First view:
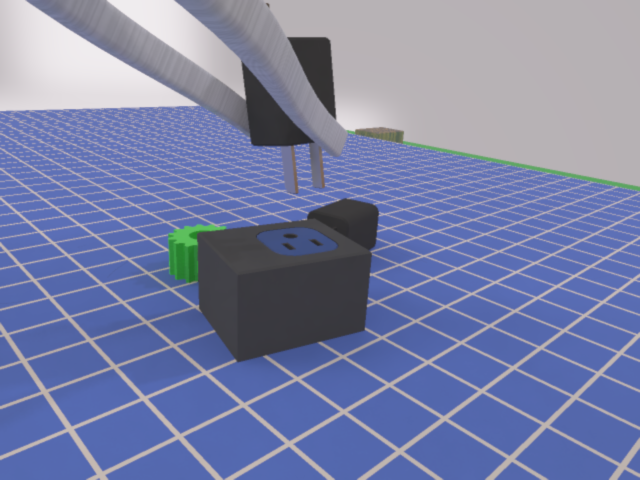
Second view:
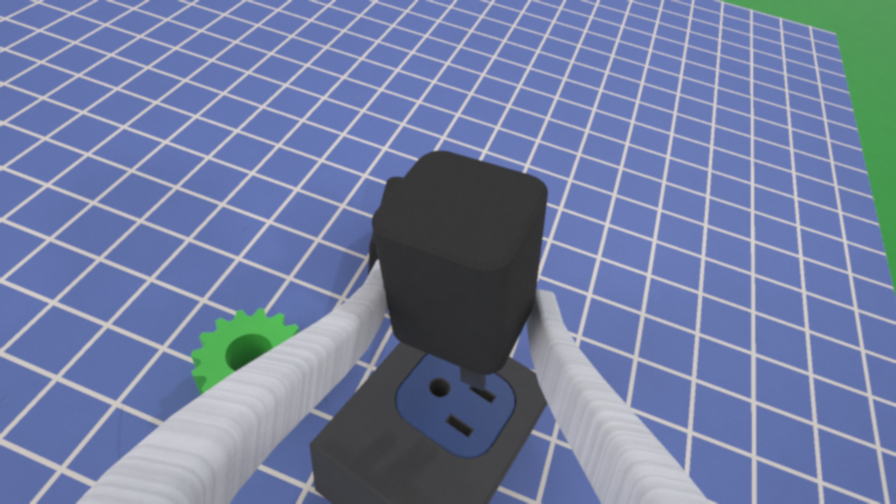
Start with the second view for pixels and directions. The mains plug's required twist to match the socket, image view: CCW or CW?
CW

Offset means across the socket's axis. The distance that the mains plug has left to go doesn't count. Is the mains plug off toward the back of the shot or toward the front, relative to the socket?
Toward the back

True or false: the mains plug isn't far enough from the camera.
False

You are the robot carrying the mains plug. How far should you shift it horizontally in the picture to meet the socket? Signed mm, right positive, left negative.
+0.8 mm

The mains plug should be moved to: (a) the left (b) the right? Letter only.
b

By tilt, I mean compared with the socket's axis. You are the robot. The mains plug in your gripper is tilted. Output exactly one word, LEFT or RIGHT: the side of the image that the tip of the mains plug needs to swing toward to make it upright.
LEFT

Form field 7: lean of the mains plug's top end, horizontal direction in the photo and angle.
Left, 9°
